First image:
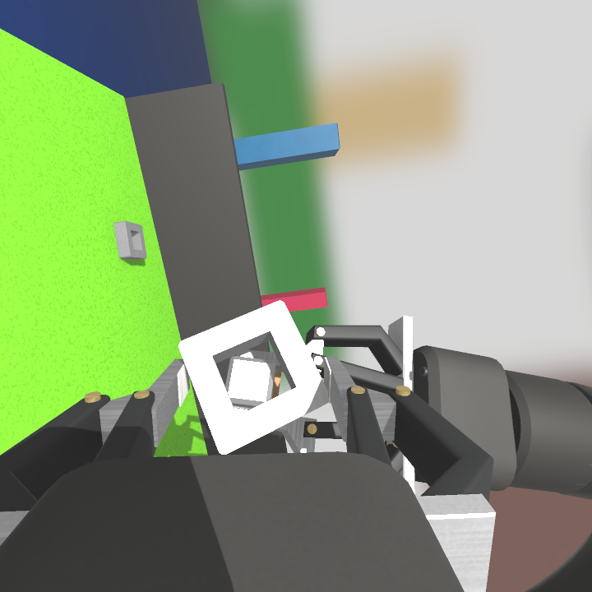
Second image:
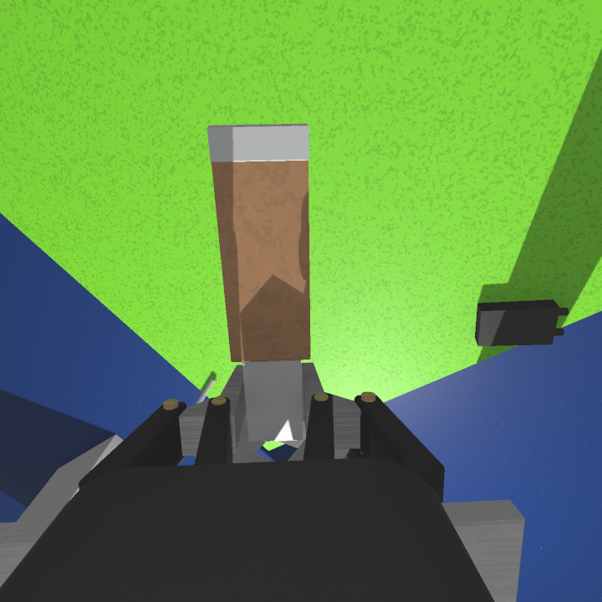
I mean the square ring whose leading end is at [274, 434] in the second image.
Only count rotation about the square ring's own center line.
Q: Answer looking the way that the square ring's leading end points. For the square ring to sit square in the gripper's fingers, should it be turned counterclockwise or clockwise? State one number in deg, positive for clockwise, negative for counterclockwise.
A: 24

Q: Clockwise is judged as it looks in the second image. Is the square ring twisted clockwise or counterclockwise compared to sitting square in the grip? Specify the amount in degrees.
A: 24 degrees clockwise

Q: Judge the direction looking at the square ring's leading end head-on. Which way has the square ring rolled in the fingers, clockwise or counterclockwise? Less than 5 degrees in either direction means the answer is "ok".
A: clockwise
